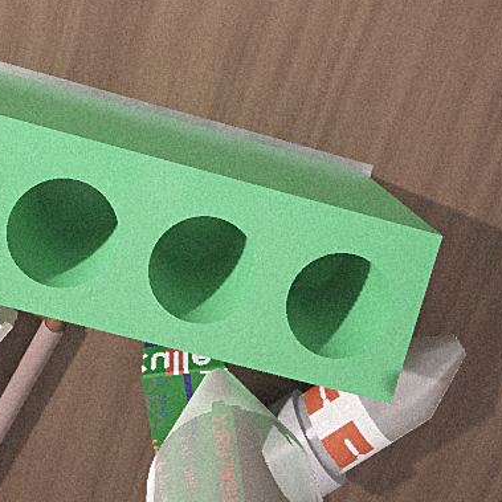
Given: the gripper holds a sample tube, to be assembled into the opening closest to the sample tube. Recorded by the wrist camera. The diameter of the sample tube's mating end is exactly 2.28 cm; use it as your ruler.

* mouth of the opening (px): (203, 270)
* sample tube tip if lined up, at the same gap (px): (219, 355)
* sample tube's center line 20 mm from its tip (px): (231, 487)
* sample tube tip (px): (219, 384)
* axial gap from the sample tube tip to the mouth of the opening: 30 mm
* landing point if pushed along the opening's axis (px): (202, 292)
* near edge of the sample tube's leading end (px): (216, 368)

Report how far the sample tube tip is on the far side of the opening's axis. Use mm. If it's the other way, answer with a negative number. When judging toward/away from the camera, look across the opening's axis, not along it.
5

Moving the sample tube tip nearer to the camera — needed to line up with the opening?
yes

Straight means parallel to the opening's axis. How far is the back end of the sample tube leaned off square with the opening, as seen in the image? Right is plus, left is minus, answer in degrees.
-2°
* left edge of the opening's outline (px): (149, 280)
